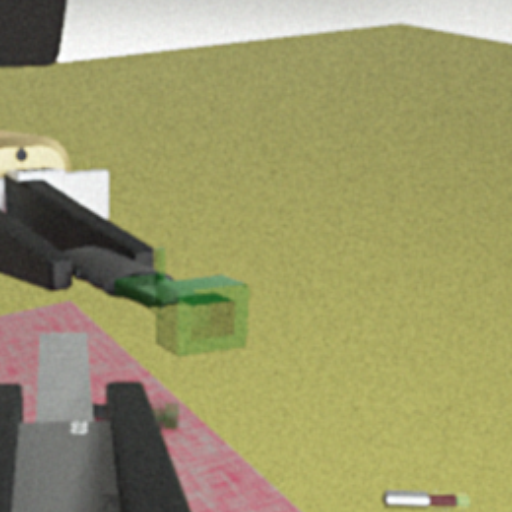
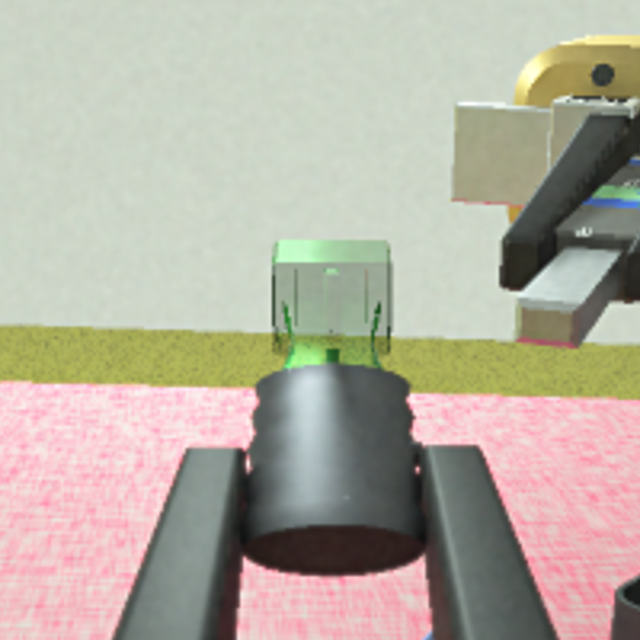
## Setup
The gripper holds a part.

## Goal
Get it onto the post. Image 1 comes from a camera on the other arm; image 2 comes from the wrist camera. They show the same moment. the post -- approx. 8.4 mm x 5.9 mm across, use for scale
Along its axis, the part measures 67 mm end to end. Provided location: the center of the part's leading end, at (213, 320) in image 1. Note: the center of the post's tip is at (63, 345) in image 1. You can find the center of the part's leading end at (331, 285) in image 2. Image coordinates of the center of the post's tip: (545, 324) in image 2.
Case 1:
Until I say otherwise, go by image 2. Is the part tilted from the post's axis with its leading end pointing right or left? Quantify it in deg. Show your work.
Leading end at (331, 285)
50 mm back along its center line: (333, 460)
If it were straight, that would be at (161, 392)
The difference has a component of 158.4 px right
At about 9.6 px/mm, that's 158.4 / 9.6 = 16.5 mm
Its rear end leans asin(16.5 / 50) = 19° that way, so its leading end points left
Final answer: 19 deg left
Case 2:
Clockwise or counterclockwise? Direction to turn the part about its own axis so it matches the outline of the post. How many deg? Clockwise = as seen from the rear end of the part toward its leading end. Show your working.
Across its leading end, its midline runs from (274, 286) to (388, 285)
Matched to the post, that would run from (274, 286) to (388, 285)
So it's rolled about 0°
Final answer: 0 deg
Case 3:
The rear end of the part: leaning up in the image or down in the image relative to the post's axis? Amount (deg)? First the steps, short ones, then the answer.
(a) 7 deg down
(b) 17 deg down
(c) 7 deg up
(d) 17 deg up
Leading end at (331, 285)
50 mm back along its center line: (333, 460)
If it were straight, that would be at (161, 392)
The difference has a component of 60.7 px down in the image
At about 9.83 px/mm, that's 60.7 / 9.83 = 6.2 mm
Its rear end leans asin(6.2 / 50) = 7° that way, so its leading end points up in the image
Final answer: a
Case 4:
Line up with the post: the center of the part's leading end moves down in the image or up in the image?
down
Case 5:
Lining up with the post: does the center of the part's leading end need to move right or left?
right
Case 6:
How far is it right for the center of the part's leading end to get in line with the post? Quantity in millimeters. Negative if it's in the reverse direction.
27.6
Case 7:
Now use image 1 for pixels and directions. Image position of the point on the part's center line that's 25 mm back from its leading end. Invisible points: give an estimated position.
(154, 292)
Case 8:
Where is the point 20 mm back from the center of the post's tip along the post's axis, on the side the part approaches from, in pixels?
(62, 306)
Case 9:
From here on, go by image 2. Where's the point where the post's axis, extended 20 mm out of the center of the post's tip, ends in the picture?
(512, 365)
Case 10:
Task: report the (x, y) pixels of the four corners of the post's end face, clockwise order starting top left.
(522, 307), (572, 312), (569, 342), (520, 337)
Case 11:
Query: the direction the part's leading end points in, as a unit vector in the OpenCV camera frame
[-0.01, -0.49, 0.87]
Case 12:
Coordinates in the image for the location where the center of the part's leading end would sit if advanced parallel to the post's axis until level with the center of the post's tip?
(339, 280)
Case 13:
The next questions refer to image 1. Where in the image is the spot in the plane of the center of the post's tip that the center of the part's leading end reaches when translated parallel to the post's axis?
(216, 327)
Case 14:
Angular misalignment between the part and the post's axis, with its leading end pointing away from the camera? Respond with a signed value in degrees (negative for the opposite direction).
-2
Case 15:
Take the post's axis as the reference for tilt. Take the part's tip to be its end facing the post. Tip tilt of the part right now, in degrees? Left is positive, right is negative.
-20°
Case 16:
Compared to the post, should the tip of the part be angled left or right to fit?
Left.
